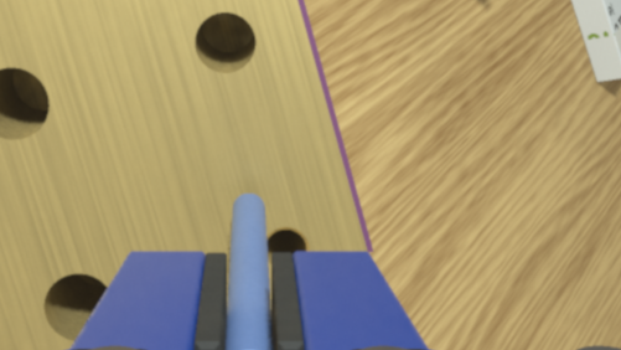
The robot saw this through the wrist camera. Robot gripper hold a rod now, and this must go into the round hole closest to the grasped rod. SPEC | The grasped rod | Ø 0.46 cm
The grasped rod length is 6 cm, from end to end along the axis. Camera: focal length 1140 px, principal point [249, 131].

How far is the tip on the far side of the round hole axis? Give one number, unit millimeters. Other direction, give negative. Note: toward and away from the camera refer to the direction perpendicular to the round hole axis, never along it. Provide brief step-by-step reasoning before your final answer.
Tip at [248, 208], round hole at [285, 250]
Gap along the axis ≈ 3.9 mm
Pushed straight in, it lands at [248, 202]
Its miss has a component of 50.5 px toward the camera
Scale that way ≈ 6.67 px/mm
Offset = 50.5 / 6.67 = 7.6 mm
So: -7.6
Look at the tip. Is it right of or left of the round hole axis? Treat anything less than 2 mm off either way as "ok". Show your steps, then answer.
Tip at [248, 208], round hole at [285, 250]
Gap along the axis ≈ 3.9 mm
Pushed straight in, it lands at [248, 202]
Its miss has a component of 33.9 px left
Scale that way ≈ 6.88 px/mm
Offset = 33.9 / 6.88 = 4.9 mm
So: left
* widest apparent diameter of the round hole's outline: 42 px
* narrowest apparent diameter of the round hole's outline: 40 px
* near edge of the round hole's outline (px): [284, 230]
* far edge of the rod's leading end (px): [249, 224]
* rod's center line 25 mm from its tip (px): [248, 260]
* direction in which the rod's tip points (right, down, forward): [0.00, -0.18, 0.98]
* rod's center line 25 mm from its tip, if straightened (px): [248, 260]
